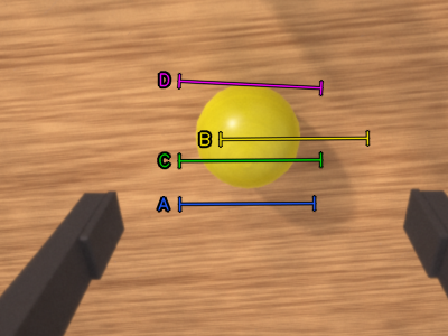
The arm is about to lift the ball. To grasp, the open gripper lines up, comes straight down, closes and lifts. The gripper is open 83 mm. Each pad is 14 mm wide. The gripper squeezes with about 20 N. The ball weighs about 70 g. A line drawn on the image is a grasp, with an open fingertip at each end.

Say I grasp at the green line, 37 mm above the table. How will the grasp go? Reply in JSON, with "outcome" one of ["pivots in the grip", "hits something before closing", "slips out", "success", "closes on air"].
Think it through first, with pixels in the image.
Open fingertips: (179, 161) and (320, 159)
Way in: clear.
The fingers overlap it by 23 mm from their tips.
Width at the pads: 56 mm
Once gripped, the pads press on it about 15° from head-on.
Weight: about 70 g
Center of mass: (248, 136), 13 mm horizontally from the middle of where it's gripped
The pads can hold that.
Answer: {"outcome": "success"}
